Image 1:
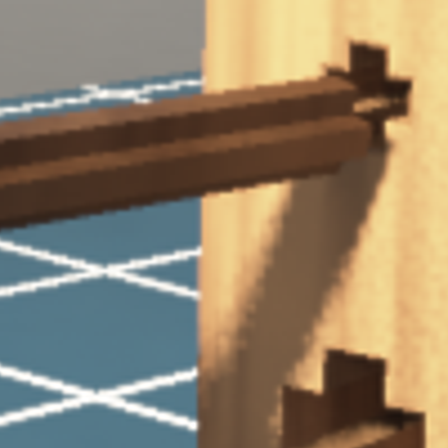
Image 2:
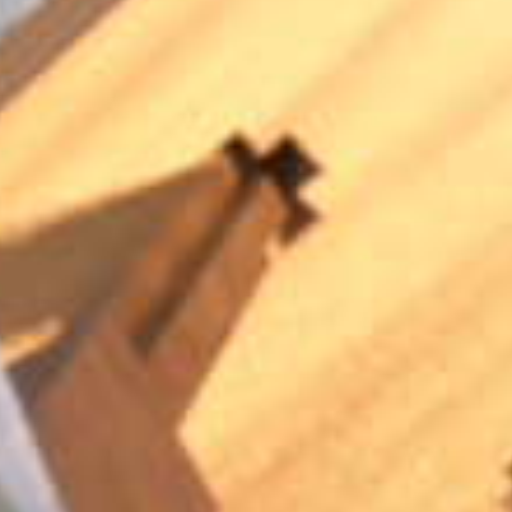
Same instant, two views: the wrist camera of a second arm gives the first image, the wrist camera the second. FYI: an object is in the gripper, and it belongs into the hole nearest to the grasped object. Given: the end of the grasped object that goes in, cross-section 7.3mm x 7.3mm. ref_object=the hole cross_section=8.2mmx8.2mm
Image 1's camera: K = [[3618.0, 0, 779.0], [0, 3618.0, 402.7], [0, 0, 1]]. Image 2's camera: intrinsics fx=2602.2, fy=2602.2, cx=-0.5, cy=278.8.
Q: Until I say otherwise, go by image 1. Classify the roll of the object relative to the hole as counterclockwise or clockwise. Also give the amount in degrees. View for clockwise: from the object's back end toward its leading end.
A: Clockwise, 13 degrees
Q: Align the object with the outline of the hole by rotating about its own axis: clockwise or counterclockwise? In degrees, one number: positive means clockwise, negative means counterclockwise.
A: -13
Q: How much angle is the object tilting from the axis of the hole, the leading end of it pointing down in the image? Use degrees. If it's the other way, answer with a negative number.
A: 4
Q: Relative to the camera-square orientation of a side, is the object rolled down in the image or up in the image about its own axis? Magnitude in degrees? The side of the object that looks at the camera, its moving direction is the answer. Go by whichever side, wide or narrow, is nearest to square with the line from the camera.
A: Down, 29 degrees
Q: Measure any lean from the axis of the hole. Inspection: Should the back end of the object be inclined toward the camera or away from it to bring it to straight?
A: The back end should be inclined 10° toward the camera.
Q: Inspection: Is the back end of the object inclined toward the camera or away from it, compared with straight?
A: The back end is inclined 10° away from the camera.
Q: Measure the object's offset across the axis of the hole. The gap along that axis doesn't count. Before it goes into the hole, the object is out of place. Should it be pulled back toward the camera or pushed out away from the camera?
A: Pulled back
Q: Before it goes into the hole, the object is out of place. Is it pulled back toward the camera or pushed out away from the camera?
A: Pushed out
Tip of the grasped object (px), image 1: (337, 124)
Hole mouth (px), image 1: (364, 96)
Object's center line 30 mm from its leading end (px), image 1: (54, 168)
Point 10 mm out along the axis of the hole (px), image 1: (294, 114)
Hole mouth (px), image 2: (258, 194)
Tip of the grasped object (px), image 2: (228, 220)
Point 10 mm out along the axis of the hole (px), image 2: (256, 248)
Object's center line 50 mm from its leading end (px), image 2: (76, 444)
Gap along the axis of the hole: 2.8 mm
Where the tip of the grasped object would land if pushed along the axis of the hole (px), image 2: (229, 205)
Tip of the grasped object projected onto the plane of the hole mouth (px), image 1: (355, 119)
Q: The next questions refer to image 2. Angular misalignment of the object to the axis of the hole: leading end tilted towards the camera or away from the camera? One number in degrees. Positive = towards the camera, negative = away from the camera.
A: -8
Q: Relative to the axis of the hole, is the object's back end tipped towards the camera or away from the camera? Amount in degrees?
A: Towards, 8 degrees
